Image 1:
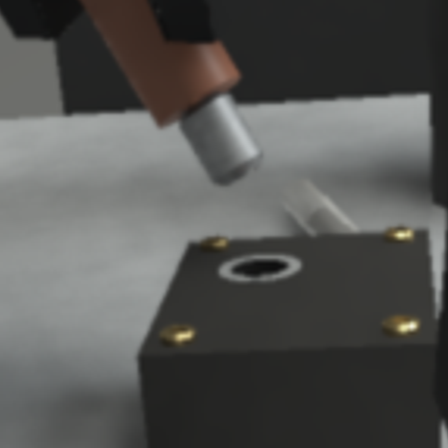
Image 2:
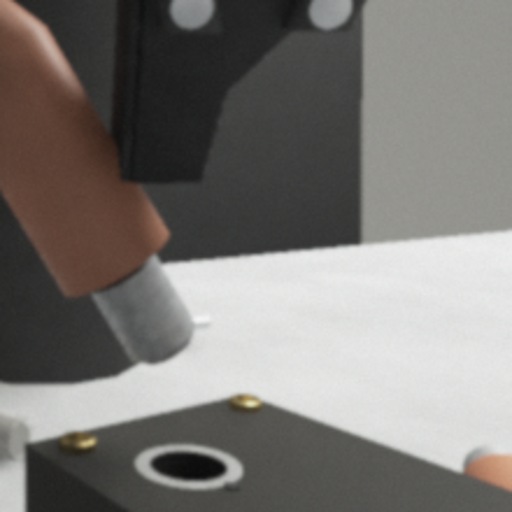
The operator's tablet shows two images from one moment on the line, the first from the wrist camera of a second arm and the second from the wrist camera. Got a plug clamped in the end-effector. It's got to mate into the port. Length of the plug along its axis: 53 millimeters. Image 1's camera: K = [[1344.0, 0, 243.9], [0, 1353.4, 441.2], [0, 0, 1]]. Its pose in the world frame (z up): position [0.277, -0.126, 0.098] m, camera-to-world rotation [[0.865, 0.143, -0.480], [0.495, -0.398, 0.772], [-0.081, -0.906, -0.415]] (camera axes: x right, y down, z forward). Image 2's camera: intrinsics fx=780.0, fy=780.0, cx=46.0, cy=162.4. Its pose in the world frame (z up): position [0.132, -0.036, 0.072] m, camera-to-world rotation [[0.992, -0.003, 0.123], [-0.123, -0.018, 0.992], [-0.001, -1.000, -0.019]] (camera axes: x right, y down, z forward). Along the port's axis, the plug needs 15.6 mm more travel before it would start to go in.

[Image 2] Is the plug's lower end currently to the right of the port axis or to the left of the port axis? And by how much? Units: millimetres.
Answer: 2.7 mm left
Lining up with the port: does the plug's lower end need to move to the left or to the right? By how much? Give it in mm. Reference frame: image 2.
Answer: 2.7 mm right
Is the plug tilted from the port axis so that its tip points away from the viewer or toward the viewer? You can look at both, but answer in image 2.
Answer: away
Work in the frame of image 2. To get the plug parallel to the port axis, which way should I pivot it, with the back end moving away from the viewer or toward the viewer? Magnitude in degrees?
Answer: 10 degrees away
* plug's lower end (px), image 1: (243, 175)
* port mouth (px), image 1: (259, 267)
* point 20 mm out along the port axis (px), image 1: (250, 151)
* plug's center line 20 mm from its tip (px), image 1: (180, 71)
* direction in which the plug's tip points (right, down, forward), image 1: [0.52, 0.84, 0.11]
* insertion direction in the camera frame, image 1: [0.08, 0.91, 0.42]
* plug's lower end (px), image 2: (168, 349)
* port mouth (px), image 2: (188, 465)
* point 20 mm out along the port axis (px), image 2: (188, 318)
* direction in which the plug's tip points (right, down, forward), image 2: [0.52, 0.85, 0.09]
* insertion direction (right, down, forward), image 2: [0.00, 1.00, 0.02]
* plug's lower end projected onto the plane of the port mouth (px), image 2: (168, 463)
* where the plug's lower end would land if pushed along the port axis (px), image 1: (250, 264)
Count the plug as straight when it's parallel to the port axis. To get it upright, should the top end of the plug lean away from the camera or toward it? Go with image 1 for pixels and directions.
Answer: toward
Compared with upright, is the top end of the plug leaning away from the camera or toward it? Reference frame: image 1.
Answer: away
